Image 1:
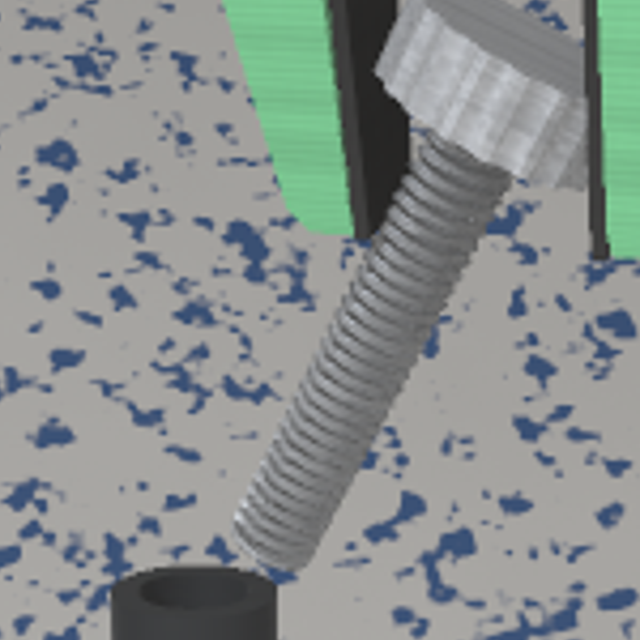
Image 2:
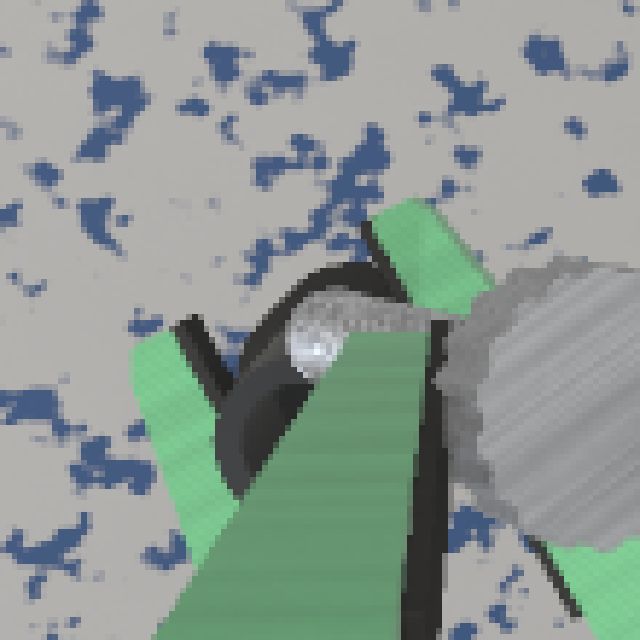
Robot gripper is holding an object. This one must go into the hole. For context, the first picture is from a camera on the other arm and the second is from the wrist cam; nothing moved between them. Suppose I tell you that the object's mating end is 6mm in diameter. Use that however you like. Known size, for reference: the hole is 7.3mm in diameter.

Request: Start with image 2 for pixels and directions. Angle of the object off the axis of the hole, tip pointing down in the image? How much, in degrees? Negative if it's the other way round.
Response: 0
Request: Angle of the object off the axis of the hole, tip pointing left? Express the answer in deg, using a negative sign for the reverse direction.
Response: 27
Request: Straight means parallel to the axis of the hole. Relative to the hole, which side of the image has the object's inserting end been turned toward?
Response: Left
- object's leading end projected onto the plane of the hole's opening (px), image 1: (268, 565)
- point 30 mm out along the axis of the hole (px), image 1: (184, 90)
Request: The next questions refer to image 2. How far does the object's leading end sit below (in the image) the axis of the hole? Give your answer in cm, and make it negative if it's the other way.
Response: -0.67
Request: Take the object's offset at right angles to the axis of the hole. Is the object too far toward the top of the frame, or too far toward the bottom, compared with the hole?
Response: Too far toward the top
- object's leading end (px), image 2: (329, 335)
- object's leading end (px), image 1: (268, 545)
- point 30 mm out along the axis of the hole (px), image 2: (244, 535)
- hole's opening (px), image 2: (300, 441)
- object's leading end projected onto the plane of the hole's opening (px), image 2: (331, 333)
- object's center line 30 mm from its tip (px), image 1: (483, 130)
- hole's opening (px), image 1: (194, 590)
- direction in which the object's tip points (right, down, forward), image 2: [-0.50, -0.07, 0.86]
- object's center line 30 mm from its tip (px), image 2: (555, 395)
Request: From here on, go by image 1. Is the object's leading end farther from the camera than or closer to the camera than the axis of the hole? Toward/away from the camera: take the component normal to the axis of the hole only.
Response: farther
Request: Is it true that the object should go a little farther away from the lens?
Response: No
